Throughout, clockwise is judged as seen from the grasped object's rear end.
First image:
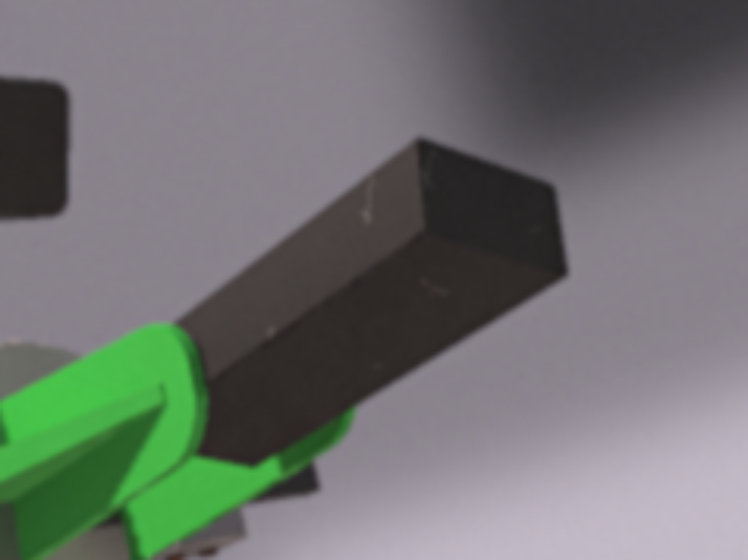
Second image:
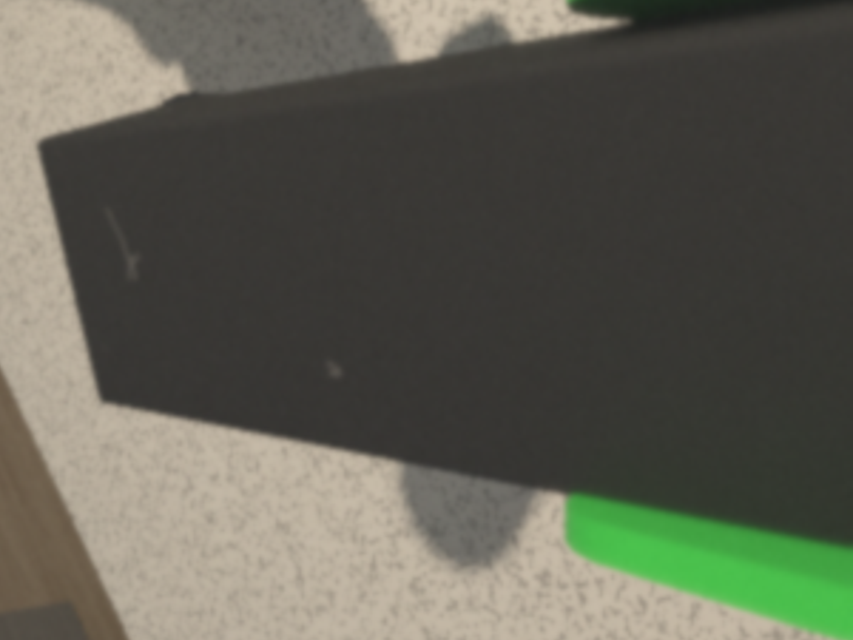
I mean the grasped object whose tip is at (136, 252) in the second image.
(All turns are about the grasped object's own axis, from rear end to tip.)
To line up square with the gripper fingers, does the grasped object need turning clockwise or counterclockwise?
clockwise

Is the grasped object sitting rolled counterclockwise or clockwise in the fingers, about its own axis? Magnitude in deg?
16° counterclockwise
